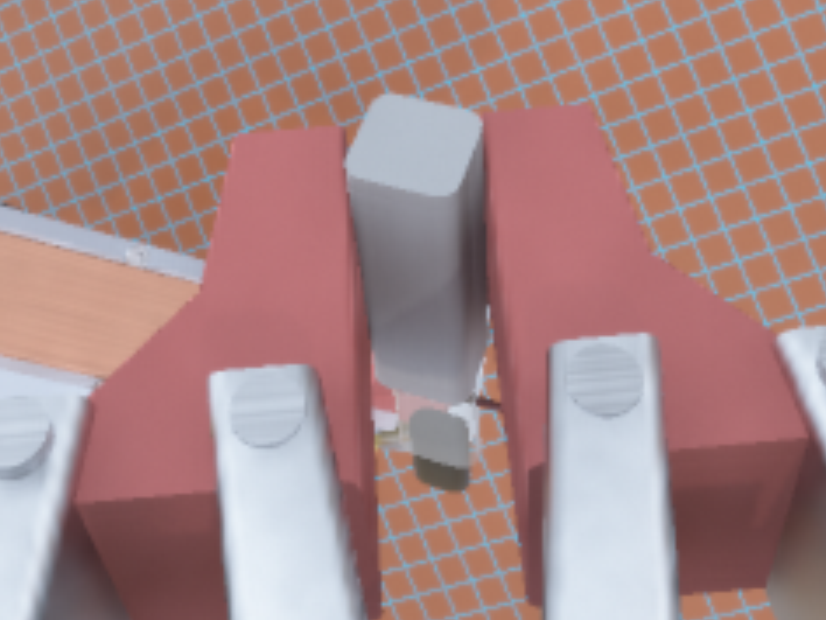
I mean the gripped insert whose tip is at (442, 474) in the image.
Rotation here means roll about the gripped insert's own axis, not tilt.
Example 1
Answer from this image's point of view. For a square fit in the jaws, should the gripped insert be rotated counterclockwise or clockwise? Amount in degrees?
Counterclockwise, 22.7°
